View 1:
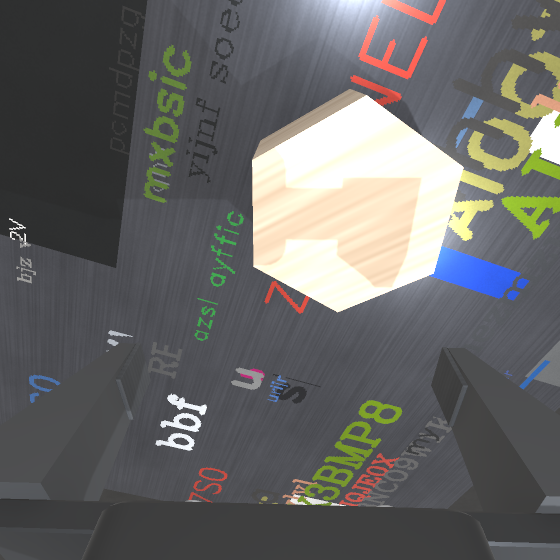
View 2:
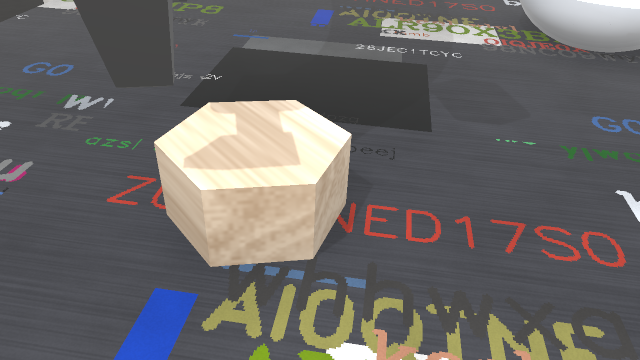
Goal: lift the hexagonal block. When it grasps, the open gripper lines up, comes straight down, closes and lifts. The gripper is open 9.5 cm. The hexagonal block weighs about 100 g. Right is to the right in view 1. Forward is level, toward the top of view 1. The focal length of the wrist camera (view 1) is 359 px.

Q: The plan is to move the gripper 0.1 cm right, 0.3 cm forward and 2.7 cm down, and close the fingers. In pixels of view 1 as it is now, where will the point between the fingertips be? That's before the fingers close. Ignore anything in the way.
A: [293, 308]

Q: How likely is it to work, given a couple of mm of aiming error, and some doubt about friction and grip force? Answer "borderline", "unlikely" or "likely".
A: unlikely

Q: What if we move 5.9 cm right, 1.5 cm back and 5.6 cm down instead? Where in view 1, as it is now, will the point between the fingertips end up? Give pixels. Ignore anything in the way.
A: [412, 306]

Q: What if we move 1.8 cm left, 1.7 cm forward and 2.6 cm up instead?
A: [213, 384]

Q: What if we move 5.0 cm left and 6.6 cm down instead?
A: [187, 266]

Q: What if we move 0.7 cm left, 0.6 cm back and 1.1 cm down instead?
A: [269, 353]
